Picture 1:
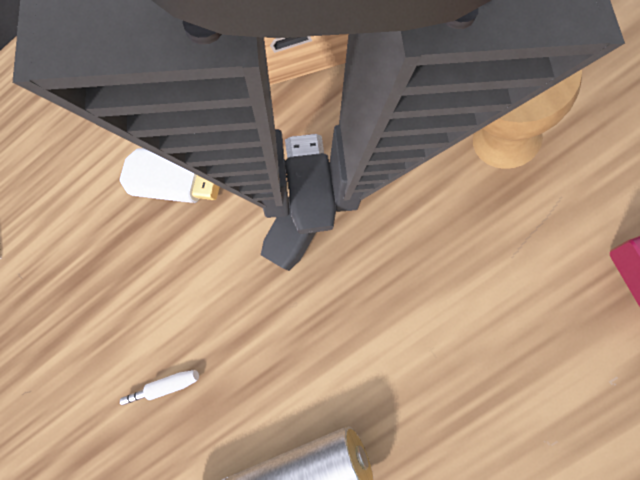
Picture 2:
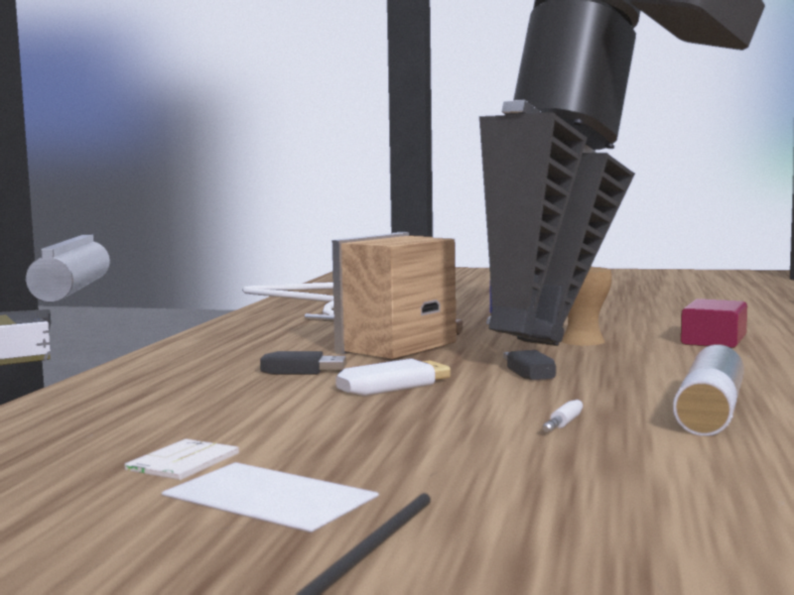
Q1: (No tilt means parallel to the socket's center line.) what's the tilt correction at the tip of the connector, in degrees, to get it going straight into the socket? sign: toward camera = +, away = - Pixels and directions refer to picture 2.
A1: -2°

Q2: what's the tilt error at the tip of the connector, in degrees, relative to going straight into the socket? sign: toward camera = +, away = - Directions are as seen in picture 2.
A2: +2°

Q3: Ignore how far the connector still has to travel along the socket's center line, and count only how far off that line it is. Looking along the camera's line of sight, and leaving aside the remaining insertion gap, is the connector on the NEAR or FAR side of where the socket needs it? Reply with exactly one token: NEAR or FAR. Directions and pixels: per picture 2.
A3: FAR

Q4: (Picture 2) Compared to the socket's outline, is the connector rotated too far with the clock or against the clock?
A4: with

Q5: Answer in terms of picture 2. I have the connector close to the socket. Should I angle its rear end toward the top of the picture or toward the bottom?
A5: Top

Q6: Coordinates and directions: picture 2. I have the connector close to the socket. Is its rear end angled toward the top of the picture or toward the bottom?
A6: Bottom

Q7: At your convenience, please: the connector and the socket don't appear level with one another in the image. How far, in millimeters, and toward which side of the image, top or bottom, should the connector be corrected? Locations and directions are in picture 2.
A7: Toward the top, 3.8 mm

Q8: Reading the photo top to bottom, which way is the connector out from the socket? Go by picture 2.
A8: Toward the bottom
